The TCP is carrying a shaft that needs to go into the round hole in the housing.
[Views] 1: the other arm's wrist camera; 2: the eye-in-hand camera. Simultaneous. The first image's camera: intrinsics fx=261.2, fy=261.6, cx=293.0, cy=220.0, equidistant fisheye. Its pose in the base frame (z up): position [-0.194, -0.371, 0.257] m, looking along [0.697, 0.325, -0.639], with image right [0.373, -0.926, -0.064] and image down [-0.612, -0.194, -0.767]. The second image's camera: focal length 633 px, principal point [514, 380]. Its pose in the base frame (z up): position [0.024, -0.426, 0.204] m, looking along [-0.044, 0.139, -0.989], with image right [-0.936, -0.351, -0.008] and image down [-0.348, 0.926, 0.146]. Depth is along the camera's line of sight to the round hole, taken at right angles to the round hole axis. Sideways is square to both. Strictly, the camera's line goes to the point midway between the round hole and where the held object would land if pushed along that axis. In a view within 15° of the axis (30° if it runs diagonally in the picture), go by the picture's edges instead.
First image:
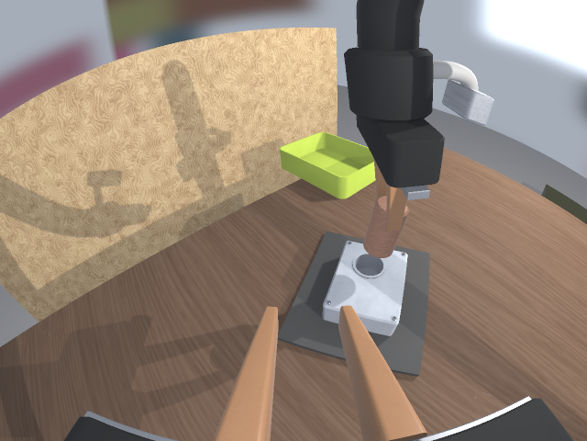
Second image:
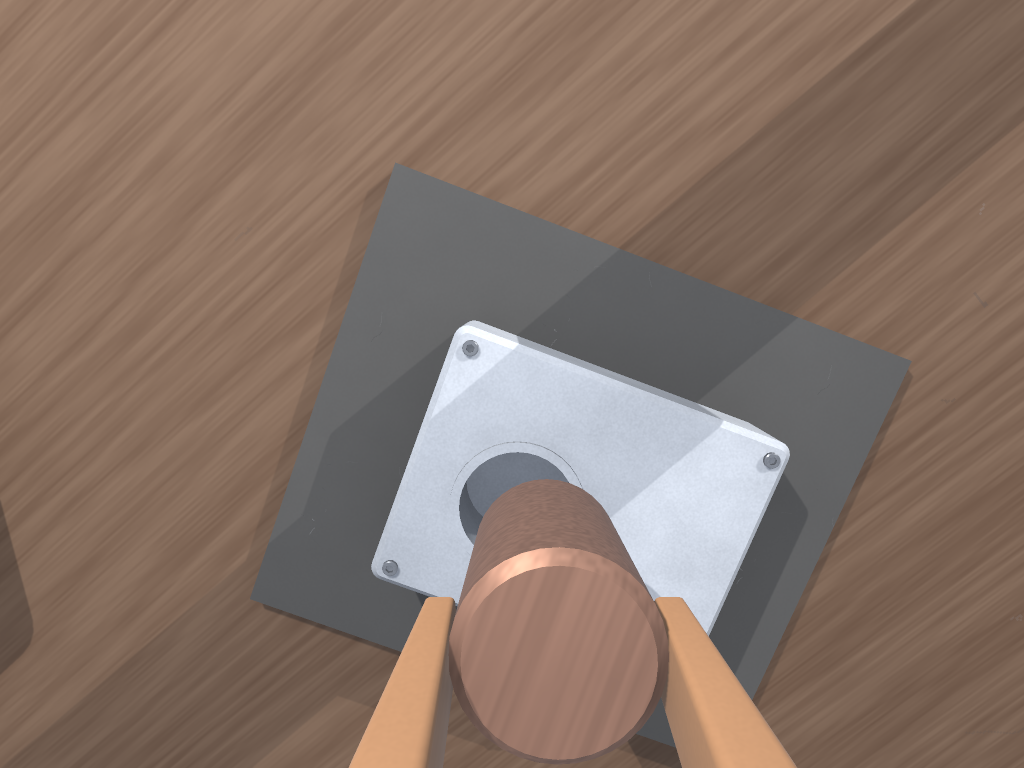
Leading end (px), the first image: [377, 248]
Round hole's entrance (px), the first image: [369, 264]
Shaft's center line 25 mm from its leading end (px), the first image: [384, 229]
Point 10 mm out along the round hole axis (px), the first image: [370, 258]
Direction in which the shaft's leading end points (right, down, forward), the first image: [-0.05, 0.77, 0.64]
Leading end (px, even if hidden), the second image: [545, 547]
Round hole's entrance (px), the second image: [517, 508]
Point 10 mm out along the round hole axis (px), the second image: [517, 522]
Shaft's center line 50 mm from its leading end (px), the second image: [557, 648]
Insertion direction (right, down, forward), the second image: [0.01, -0.15, 0.99]
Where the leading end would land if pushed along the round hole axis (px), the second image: [541, 499]
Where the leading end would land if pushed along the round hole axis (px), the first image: [373, 268]

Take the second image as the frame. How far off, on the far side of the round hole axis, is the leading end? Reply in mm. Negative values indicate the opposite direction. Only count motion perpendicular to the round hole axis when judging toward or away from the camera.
-3

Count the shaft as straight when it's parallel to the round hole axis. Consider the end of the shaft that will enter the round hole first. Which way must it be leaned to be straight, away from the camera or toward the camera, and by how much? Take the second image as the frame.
Toward the camera, 6.3°

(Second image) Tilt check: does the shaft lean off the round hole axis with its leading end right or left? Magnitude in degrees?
Right, 0.2°

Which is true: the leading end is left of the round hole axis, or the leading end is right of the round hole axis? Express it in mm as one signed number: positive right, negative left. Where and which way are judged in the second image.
7

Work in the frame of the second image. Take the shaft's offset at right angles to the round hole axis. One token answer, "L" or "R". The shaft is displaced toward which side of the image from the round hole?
R

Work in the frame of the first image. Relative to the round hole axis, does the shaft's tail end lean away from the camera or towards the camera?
Away
